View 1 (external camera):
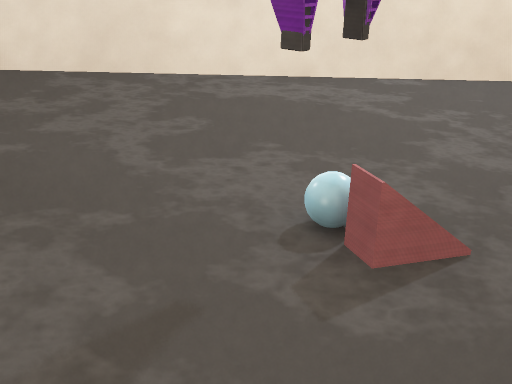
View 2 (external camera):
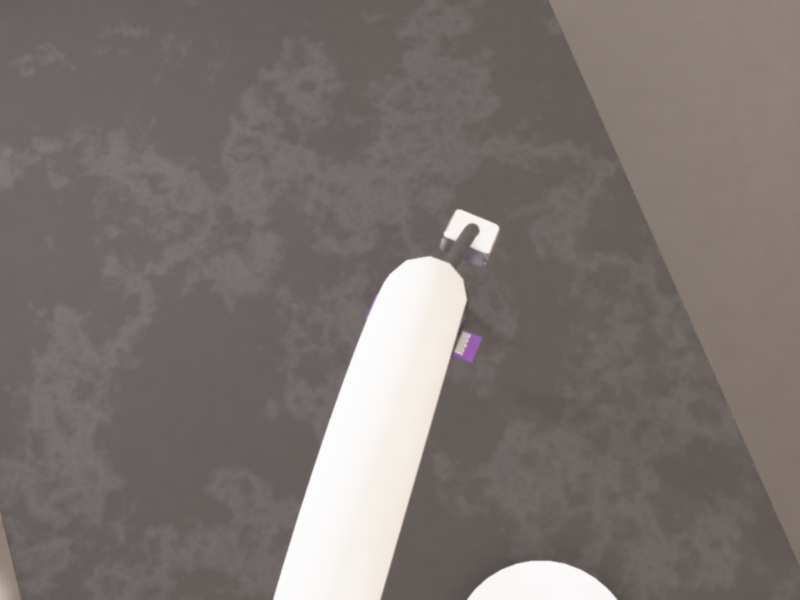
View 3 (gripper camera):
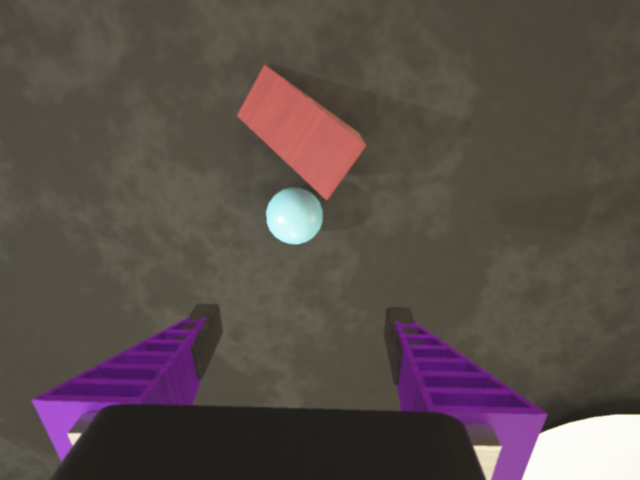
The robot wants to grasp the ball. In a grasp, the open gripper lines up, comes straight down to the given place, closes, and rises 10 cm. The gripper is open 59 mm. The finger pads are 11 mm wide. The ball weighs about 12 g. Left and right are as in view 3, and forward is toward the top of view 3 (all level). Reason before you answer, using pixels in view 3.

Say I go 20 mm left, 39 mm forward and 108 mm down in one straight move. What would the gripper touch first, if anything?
Path of the gripper's tip: [302, 320] to [282, 155]
Height above the table: 111 mm to 3 mm
After 87 mm, a finger hits the wedge at [344, 176].
Answer: The wedge
